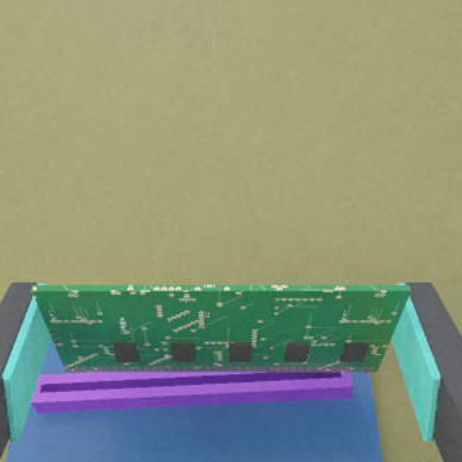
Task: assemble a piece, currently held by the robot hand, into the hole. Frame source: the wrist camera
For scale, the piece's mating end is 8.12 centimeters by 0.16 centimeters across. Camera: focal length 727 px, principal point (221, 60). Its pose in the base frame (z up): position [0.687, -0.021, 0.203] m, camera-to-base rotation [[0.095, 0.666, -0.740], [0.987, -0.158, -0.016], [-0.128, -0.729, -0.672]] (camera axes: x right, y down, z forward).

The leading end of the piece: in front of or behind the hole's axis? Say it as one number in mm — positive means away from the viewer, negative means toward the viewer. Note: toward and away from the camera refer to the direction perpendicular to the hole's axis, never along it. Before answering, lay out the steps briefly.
Bottom at (221, 369), hole at (188, 380)
Gap along the axis ≈ 6.3 mm
Pushed straight in, it lands at (224, 380)
Its miss has a component of 12.8 px toward the viewer
Scale that way ≈ 3.64 px/mm
Offset = 12.8 / 3.64 = 3.5 mm
Final answer: -3.5
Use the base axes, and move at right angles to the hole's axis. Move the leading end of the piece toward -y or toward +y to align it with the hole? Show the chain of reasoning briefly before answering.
Move to the right ≈ -9.3 mm, along [-0.23, 0.97, 0.00]
Move away from the viewer ≈ 3.5 mm, along [-0.97, -0.23, 0.00]
y: -9.3 × 0.97 + 3.5 × -0.23 = -9.8 mm
Final answer: -y
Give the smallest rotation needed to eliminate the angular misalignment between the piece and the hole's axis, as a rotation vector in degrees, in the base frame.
[7, -5, 0]
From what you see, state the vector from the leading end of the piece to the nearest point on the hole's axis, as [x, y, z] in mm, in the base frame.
[-1.3, -9.8, 0.0]
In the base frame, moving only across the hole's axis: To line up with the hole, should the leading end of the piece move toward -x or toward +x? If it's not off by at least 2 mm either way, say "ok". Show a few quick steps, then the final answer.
Move to the right ≈ -9.3 mm, along [-0.23, 0.97, 0.00]
Move away from the viewer ≈ 3.5 mm, along [-0.97, -0.23, 0.00]
x: -9.3 × -0.23 + 3.5 × -0.97 = -1.3 mm
Final answer: ok
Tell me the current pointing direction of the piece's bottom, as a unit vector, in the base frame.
[-0.09, -0.12, -0.99]
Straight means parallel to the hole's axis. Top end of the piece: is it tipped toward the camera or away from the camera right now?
toward
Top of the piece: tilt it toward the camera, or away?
Away
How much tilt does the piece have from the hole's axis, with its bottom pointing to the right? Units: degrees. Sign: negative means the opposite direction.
-6
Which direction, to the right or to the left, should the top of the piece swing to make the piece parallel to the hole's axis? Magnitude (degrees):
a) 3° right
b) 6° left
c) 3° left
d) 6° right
b
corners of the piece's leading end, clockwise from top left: (74, 366), (368, 366), (369, 372), (73, 372)
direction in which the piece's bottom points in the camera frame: [0.00, 0.68, 0.73]
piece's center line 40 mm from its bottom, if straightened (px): (198, 290)
